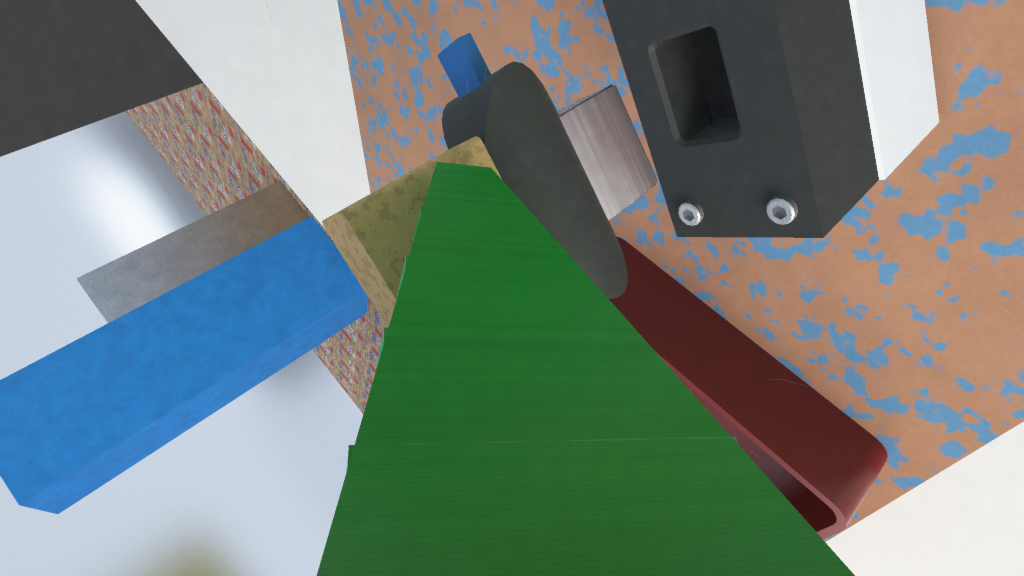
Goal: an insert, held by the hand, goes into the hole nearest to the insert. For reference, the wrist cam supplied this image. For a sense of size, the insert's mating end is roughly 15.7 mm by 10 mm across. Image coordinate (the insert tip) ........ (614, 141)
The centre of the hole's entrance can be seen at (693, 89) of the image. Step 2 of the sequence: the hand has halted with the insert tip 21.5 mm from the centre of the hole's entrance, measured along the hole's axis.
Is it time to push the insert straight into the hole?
Not yet. Turn the insert 7° clockwise, as seen from its back end. Then push it straight in.

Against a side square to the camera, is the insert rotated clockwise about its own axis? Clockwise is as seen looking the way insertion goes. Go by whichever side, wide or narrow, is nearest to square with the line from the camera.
yes

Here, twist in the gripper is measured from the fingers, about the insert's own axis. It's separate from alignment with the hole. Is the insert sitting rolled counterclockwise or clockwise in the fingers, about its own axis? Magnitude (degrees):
clockwise, 27°

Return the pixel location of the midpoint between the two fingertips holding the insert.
(446, 219)

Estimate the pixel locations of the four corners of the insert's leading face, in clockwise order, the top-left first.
(573, 104), (615, 84), (657, 180), (613, 191)

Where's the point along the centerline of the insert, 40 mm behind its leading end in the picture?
(401, 284)

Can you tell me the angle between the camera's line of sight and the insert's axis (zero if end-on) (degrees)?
47°

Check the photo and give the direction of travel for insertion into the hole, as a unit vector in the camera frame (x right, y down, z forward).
[0.71, -0.52, 0.47]

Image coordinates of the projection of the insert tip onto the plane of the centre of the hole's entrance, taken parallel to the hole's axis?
(695, 90)

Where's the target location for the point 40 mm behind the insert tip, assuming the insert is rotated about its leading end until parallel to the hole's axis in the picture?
(399, 278)

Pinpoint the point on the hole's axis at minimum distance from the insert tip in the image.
(613, 141)
